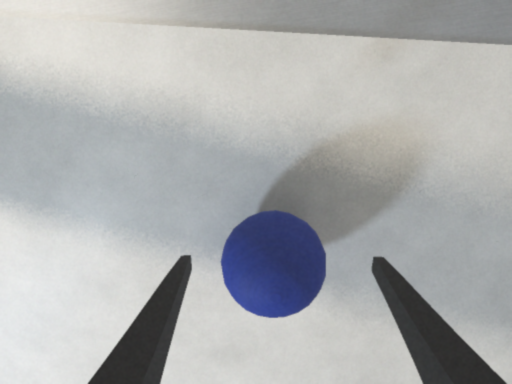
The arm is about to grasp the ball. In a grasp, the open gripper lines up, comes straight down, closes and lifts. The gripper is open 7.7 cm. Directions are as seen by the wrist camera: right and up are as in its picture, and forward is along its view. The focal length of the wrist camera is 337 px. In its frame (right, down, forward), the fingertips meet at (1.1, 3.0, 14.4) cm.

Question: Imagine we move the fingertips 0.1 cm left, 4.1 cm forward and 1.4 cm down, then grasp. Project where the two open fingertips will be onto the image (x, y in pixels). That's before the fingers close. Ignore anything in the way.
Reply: (203, 272) and (344, 273)

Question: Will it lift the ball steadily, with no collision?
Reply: Yes.

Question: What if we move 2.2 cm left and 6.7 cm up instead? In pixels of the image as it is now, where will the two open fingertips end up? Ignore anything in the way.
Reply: (140, 104) and (320, 105)

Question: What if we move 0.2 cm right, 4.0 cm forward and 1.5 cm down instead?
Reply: (210, 274) and (351, 275)

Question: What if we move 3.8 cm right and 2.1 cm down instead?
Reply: (281, 310) and (462, 312)
